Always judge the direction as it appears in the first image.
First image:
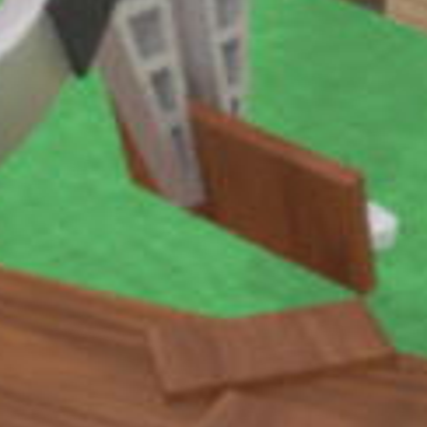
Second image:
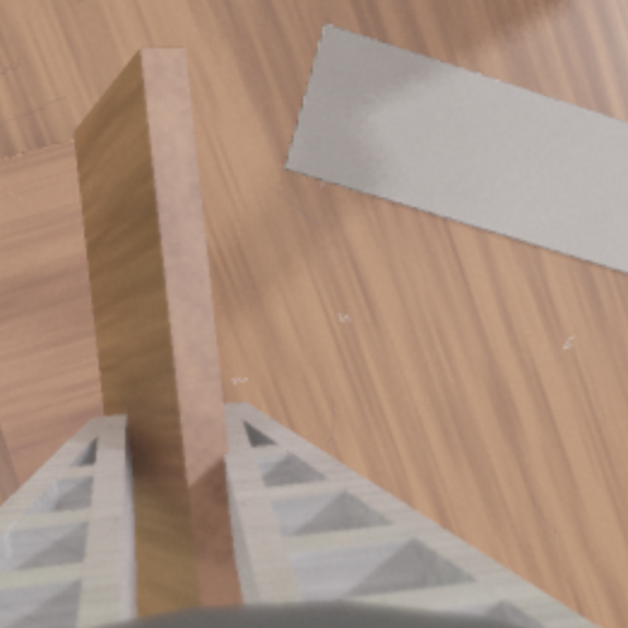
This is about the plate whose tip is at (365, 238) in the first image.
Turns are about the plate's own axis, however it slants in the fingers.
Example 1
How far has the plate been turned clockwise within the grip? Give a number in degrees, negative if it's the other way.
-17
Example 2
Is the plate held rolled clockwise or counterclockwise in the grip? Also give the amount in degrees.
17 degrees counterclockwise
